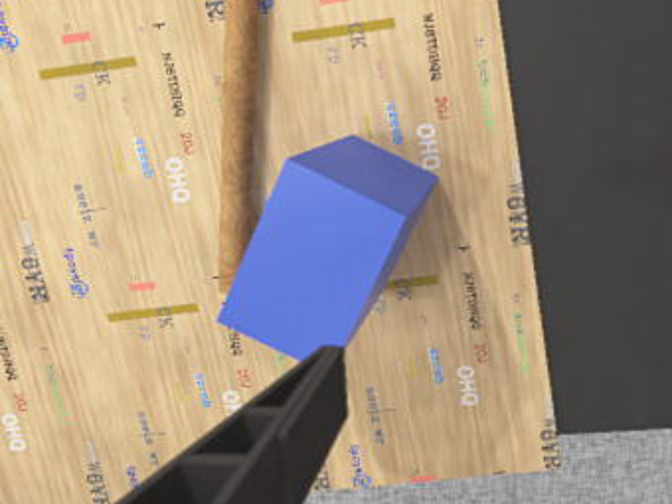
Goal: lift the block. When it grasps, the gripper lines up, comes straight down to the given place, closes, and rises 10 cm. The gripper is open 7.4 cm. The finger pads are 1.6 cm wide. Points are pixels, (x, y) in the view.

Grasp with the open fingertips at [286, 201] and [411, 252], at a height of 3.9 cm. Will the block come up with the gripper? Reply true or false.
true
